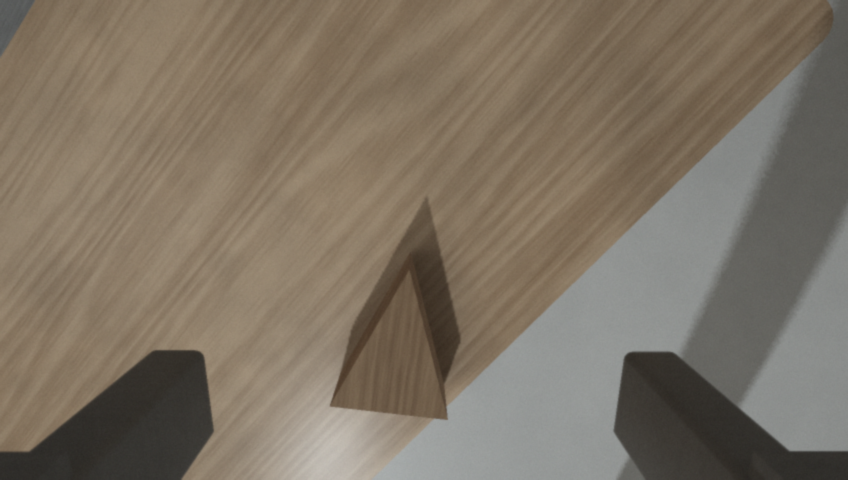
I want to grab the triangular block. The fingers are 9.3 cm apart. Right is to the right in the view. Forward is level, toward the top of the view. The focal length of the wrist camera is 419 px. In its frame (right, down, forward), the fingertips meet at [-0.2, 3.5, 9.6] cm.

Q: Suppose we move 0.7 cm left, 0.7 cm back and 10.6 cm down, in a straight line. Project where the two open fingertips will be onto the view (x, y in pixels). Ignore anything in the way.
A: [305, 272] and [499, 273]

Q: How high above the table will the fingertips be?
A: 2.1 cm

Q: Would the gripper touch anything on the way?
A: No.

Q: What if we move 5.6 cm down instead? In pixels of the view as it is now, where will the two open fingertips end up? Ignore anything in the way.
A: [286, 298] and [544, 299]

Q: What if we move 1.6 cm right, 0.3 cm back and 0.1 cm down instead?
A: [284, 401] and [680, 401]

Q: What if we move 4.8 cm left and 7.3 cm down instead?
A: [177, 282] and [411, 283]

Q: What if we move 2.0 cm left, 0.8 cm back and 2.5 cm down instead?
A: [187, 363] and [507, 364]

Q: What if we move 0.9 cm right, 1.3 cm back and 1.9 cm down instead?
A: [282, 391] and [611, 392]

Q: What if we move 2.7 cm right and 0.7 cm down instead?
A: [337, 374] and [713, 375]

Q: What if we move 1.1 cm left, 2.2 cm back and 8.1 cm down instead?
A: [281, 323] and [497, 324]
